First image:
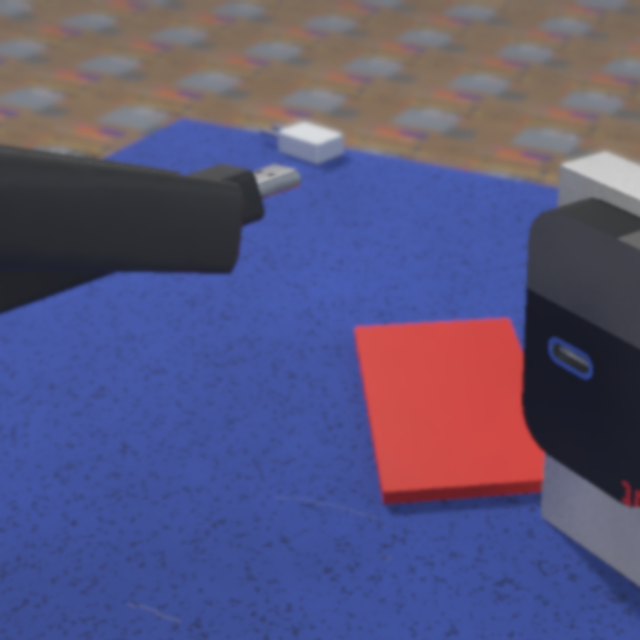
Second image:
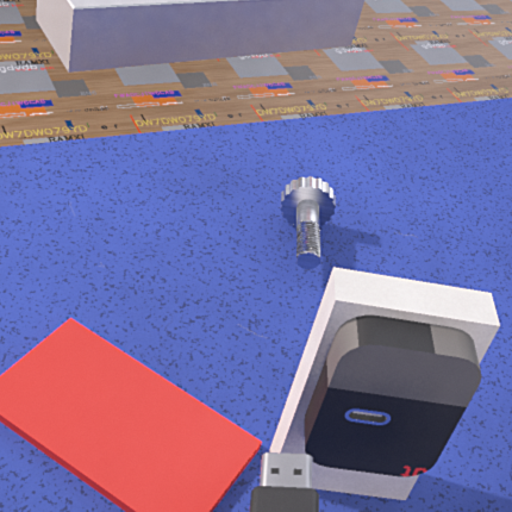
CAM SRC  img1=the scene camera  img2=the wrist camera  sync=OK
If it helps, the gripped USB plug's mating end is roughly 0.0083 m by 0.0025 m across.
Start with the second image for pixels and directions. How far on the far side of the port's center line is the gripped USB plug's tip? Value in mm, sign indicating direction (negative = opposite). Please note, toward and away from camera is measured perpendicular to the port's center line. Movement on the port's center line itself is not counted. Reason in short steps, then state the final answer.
The second image: tip at (287, 456), port at (367, 416)
The first image: tip at (287, 174), port at (570, 358)
Let g be the gap along the axis, d the offset away from the second image's camera, and s the offset to the right in the second image
s ≈ -15.4 mm
In the second image it looks 5.3 mm out along the axis: 0.8 g + 0.6 d + 0.03 s = 5.3
In the first image it looks -38.9 mm across the axis (down is positive): 0.93 d + 0.37 s = -38.9
Solving: g = 34.0 mm, d = -35.7 mm
Answer: -35.7

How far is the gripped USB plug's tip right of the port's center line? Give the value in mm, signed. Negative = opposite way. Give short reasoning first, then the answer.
Tip at (287, 456), port at (367, 416)
Gap along the axis ≈ 33.8 mm
Pushed straight in, it lands at (287, 305)
Its miss has a component of 74.4 px left
Scale that way ≈ 4.82 px/mm
Offset = 74.4 / 4.82 = 15.4 mm
Answer: -15.4

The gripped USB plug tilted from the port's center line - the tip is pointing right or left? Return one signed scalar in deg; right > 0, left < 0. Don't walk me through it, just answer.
3

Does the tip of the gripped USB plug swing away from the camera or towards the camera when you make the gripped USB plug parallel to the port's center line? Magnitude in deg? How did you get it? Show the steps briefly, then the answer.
If it were straight, the gripped USB plug would be seen about 56° from end-on
It's seen about 61° from end-on
Its tail end leans 61 - 56 = 5° away from the camera, so its tip points towards the camera
Answer: away, 5°

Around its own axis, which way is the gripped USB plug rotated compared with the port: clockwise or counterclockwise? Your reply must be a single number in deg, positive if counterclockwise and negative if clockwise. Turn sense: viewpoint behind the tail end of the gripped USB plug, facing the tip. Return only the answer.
12

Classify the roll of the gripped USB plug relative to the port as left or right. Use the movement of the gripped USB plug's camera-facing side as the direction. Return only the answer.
left
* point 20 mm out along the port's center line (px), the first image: (470, 398)
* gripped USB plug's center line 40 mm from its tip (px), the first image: (16, 269)
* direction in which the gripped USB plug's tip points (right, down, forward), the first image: [0.79, -0.39, 0.47]
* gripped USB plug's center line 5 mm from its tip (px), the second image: (285, 485)
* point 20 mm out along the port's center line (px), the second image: (375, 499)
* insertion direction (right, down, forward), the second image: [0.00, -0.60, 0.80]
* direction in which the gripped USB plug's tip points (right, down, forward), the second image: [0.05, -0.66, 0.75]
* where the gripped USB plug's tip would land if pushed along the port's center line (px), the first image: (473, 127)
